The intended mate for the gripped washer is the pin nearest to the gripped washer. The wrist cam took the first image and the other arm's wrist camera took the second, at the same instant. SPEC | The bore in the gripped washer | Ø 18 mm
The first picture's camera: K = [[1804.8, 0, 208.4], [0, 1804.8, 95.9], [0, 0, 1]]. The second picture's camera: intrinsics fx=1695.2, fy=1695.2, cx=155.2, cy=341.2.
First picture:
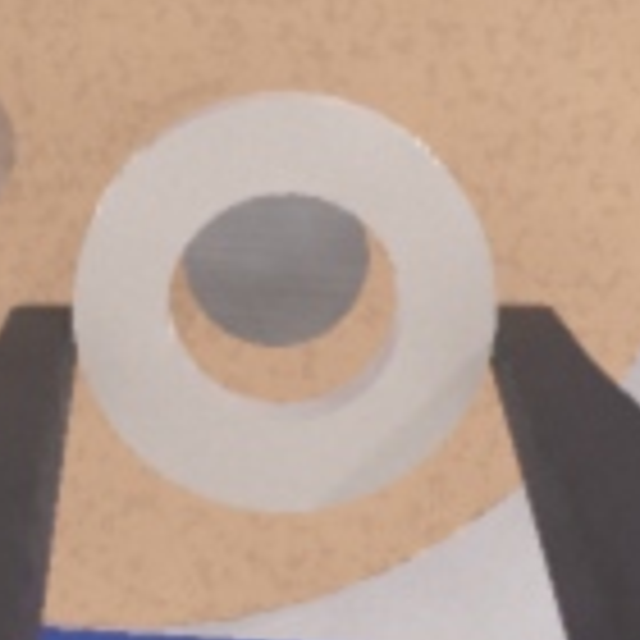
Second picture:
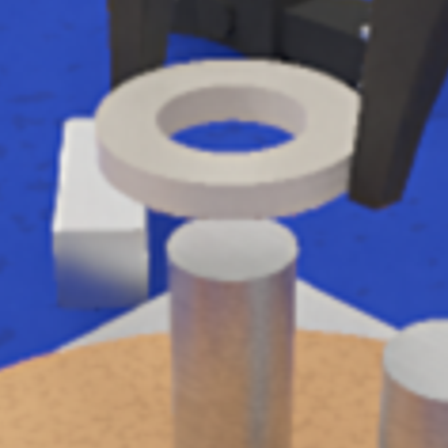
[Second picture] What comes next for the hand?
It's lined up and straight, so push it straight on.
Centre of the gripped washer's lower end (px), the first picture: (282, 293)
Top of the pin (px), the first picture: (276, 257)
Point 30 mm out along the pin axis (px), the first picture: (292, 354)
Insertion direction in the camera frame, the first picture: [0.00, -0.14, 0.99]
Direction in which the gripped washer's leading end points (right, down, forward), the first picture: [0.00, -0.14, 0.99]
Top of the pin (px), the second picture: (232, 246)
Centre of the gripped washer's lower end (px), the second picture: (232, 154)
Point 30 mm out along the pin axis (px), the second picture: (232, 18)
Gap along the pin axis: 12.7 mm
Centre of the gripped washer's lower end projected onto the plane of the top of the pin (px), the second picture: (232, 246)
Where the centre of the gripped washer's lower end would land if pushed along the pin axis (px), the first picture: (276, 257)

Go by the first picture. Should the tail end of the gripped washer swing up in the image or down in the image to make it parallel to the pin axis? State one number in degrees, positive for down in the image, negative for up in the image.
0
